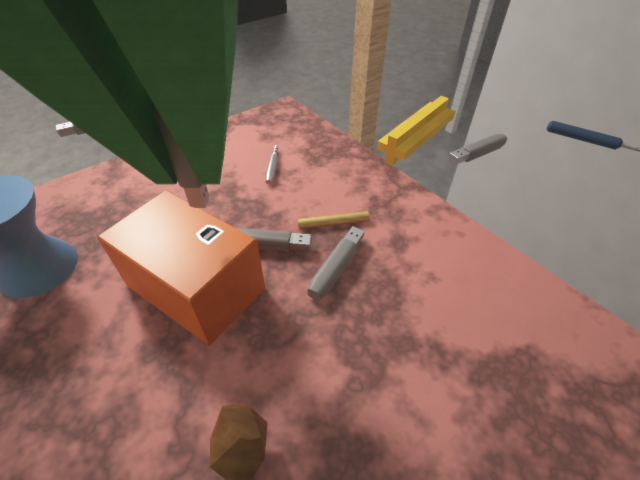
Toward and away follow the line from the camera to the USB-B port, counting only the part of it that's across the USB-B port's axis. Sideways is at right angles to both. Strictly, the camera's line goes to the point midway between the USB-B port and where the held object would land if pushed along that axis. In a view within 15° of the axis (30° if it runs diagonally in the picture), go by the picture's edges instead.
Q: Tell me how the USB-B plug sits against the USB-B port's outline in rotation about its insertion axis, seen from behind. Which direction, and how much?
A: Counterclockwise, 35 degrees

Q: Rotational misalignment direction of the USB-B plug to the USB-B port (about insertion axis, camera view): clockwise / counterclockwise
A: counterclockwise
